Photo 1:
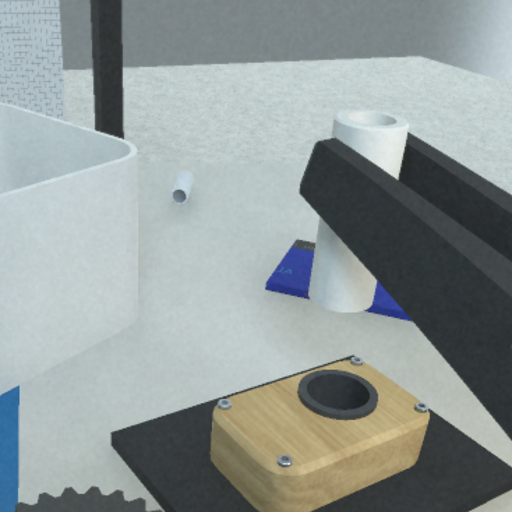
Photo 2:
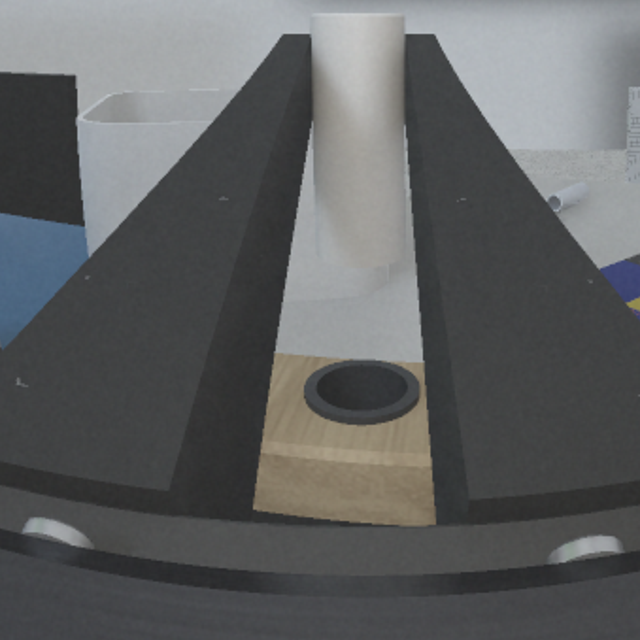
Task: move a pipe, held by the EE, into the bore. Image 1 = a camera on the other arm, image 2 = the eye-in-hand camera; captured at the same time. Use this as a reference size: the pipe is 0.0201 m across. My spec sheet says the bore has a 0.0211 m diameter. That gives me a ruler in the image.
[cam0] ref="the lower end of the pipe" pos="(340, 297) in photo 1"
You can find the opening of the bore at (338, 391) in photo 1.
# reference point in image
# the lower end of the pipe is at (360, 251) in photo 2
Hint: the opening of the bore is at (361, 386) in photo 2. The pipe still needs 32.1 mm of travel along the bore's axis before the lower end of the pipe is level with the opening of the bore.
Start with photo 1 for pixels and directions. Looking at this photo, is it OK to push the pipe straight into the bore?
Not yet. Move the pipe 4.8 mm to the right and 3.9 mm nearer to the camera. Then push it straight in.
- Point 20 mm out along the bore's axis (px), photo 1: (348, 339)
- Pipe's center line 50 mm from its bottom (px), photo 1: (369, 131)
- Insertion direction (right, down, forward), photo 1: [-0.08, 0.80, 0.59]
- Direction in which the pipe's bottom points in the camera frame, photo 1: [-0.07, 0.80, 0.59]
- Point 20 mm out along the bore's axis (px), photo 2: (360, 311)
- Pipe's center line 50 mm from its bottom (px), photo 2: (357, 28)
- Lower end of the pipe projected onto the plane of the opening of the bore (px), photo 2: (363, 373)
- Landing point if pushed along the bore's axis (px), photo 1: (325, 382)
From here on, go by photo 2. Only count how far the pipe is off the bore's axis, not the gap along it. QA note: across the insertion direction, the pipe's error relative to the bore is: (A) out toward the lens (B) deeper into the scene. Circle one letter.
B
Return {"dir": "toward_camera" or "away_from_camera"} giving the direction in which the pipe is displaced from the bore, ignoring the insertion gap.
{"dir": "away_from_camera"}
